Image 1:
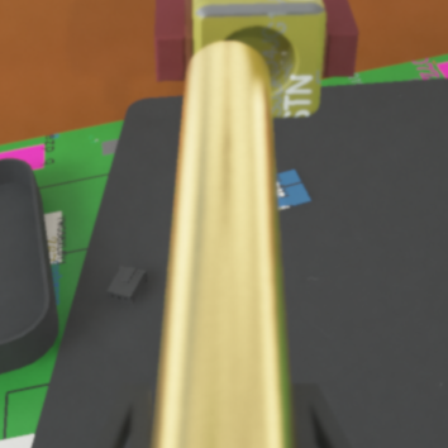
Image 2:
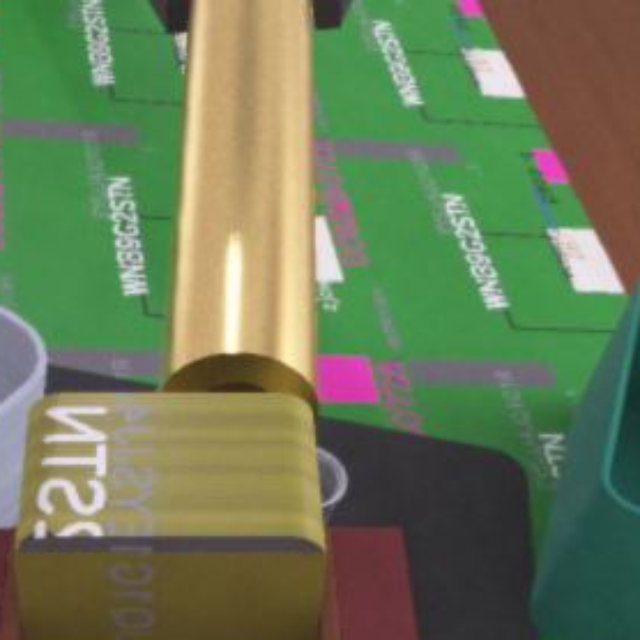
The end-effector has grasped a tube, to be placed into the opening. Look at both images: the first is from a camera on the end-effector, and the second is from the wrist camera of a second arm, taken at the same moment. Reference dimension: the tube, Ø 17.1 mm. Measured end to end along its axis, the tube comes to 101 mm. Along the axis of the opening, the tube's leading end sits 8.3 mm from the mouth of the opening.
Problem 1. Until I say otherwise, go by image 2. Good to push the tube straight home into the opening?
Not yet. Tilt the tube's back end 3° to the left and 2° further from the camera, pivoting on its tip. Shift the tube 6.4 mm to the left and 1.4 mm further from the camera. Then push it straight in.
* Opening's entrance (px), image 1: [255, 63]
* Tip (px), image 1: [227, 78]
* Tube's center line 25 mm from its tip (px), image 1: [226, 148]
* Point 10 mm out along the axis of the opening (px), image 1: [259, 89]
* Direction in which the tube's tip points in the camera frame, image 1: [0.05, -0.53, 0.85]
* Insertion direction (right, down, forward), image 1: [0.00, -0.56, 0.83]
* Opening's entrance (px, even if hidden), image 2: [177, 480]
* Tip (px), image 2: [237, 411]
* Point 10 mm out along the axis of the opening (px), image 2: [177, 410]
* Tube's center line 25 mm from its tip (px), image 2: [242, 254]
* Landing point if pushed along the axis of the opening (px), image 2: [240, 469]
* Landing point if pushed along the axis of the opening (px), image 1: [225, 57]
